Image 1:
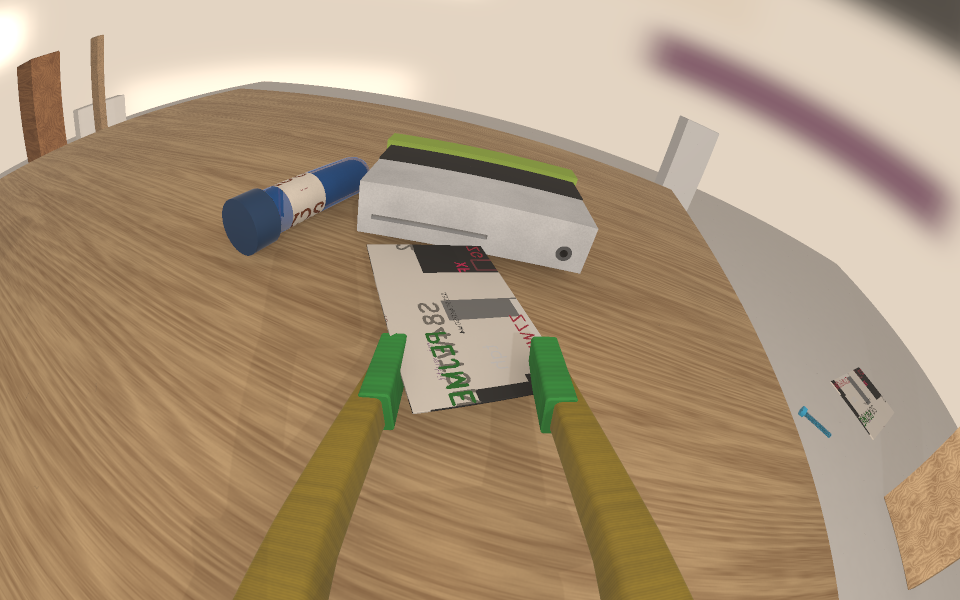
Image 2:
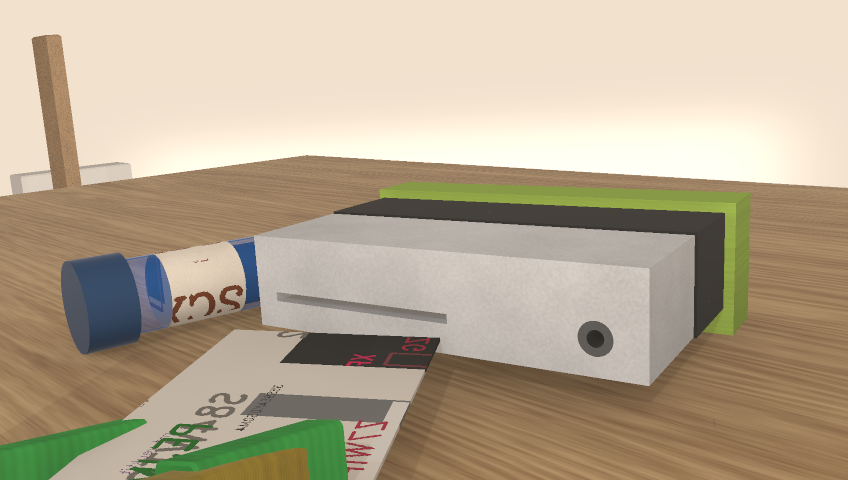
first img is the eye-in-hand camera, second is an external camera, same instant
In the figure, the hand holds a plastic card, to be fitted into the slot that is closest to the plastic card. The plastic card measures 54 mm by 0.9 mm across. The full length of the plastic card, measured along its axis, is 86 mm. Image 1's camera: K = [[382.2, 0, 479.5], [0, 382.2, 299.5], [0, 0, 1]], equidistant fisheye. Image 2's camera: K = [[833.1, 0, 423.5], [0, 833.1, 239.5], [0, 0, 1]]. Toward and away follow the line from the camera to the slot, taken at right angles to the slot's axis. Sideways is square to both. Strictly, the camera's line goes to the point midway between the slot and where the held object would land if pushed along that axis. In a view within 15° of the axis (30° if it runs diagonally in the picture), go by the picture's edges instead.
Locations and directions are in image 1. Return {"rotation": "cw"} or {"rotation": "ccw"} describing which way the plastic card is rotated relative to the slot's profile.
{"rotation": "cw"}
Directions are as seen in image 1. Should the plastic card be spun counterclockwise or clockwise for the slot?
Counterclockwise
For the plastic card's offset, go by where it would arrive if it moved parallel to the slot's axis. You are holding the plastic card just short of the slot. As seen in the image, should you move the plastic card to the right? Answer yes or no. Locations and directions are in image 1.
No
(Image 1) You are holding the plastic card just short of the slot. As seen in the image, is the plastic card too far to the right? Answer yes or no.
Yes
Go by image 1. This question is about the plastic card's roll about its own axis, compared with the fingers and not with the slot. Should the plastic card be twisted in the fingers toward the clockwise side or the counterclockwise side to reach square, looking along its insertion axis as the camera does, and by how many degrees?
the counterclockwise side, 13 degrees
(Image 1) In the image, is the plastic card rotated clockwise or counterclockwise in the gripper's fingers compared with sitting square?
clockwise
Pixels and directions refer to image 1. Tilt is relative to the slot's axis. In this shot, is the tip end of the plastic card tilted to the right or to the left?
It's tilted to the left.
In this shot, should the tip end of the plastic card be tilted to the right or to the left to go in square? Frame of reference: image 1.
It should be tilted to the right.
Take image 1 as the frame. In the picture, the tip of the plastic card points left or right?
left
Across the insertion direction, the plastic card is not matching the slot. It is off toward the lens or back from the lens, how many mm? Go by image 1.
Back from the lens, 4.3 mm.
